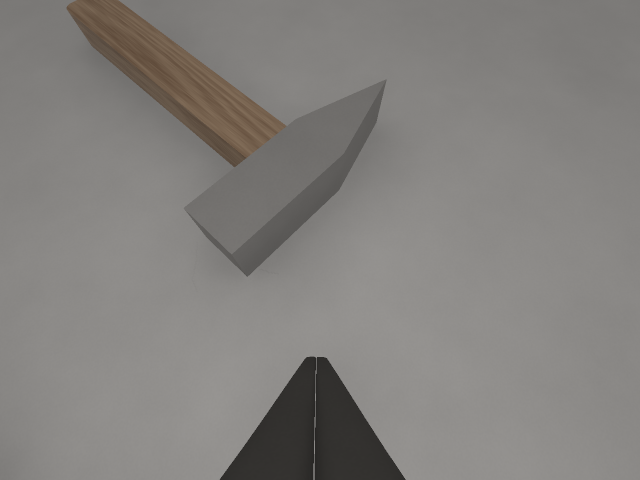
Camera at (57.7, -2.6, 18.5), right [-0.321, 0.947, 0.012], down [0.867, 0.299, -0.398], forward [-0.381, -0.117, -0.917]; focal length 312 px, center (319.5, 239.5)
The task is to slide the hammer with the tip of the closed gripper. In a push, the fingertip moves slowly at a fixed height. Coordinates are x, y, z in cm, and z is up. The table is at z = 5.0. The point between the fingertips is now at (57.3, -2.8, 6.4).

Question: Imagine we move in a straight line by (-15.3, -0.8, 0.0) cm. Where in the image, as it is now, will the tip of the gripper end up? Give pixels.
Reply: (393, 74)

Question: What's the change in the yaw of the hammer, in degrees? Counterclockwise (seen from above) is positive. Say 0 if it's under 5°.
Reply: 0

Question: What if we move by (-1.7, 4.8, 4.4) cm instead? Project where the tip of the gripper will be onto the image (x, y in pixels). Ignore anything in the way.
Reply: (533, 351)

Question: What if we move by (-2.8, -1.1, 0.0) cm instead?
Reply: (313, 280)

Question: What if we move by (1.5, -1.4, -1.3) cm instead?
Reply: (269, 390)

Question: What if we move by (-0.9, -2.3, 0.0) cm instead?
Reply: (267, 316)
